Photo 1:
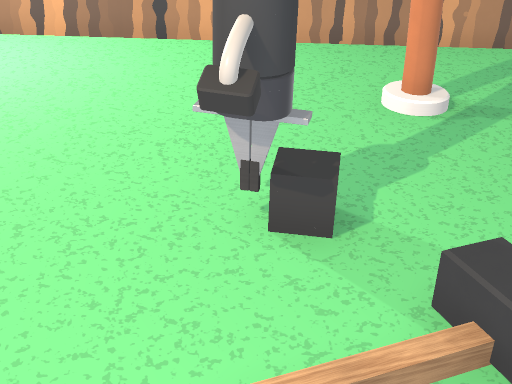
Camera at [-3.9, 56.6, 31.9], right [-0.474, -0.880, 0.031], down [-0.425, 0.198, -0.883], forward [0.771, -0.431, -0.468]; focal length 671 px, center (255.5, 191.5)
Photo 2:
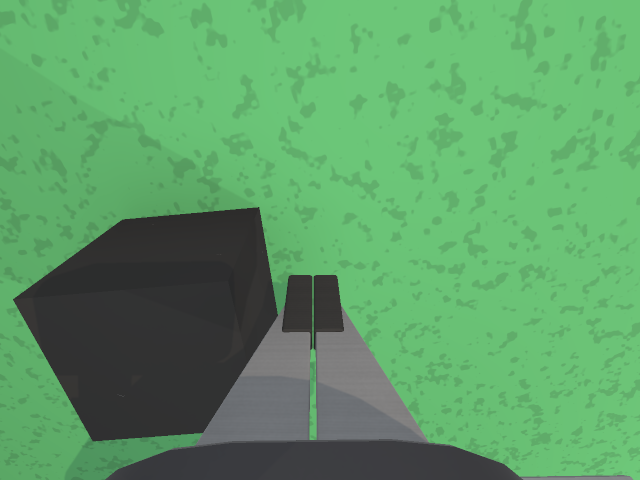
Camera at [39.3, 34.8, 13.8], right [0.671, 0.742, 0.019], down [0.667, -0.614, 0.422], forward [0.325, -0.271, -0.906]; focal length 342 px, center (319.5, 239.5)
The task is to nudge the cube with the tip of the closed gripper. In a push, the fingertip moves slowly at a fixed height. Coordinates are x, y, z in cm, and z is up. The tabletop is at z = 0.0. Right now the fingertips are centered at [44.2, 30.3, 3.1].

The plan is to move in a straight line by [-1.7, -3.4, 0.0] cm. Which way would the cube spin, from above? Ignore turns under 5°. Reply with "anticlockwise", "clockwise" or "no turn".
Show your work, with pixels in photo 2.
The push goes from [313, 283] to [215, 308].
In photo 2, it goes mostly left.
The center of mass is at [184, 312].
The push's line passes through the center of mass.
Pushing left, through the center of mass, slides it with almost no turn.
Answer: no turn

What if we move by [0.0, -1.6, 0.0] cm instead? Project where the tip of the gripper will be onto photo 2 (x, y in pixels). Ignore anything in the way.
[281, 307]

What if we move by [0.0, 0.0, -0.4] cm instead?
[313, 278]
